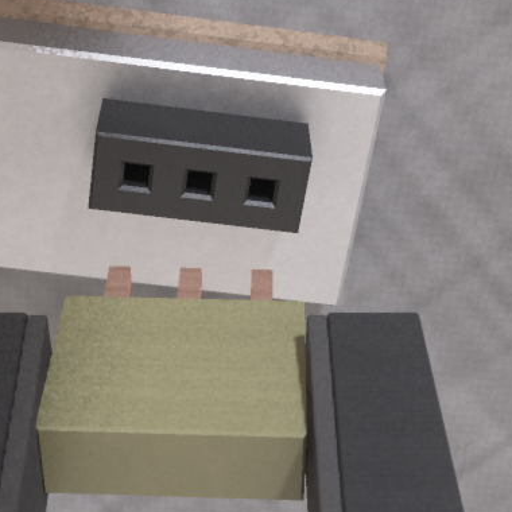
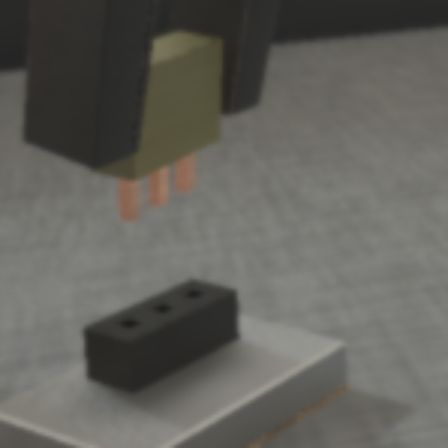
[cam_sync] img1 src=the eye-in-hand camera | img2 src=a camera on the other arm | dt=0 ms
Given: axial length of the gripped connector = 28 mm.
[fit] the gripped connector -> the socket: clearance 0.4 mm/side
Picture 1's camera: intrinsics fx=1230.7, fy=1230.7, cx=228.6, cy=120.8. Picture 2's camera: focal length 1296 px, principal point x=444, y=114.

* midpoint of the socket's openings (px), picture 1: x=199, y=184
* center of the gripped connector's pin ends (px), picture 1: x=191, y=276
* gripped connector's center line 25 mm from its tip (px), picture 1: x=173, y=443
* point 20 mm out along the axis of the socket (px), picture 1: x=195, y=273
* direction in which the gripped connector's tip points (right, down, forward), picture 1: [0.04, -0.53, 0.85]
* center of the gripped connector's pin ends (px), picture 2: x=158, y=203
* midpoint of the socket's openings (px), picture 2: x=162, y=306
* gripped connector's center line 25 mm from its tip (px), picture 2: x=157, y=65
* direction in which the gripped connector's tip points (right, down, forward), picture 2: [-0.06, 0.95, 0.31]
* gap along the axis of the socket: 19 mm
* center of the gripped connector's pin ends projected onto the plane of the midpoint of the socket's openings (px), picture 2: x=164, y=308
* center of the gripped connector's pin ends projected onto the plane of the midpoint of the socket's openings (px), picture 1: x=195, y=189

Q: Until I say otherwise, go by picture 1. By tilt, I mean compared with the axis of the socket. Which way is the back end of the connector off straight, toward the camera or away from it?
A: Away from the camera, by 5°.

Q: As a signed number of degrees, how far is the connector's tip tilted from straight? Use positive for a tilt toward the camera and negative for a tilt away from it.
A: +5°

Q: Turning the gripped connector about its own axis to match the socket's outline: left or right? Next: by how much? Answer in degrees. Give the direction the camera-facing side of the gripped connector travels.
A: right, 8 deg

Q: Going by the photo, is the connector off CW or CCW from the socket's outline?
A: It's off 8° CCW.

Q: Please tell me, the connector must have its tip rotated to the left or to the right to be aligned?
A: To the left.

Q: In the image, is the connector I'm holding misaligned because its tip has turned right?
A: Yes

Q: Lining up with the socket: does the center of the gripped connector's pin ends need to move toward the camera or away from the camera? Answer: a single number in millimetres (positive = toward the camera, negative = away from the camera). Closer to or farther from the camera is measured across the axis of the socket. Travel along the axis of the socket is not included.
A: 1

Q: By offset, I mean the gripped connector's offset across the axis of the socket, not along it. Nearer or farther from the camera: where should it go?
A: nearer

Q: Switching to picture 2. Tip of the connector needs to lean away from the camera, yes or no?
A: No

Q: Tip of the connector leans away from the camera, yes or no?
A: Yes

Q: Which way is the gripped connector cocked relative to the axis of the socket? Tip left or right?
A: left
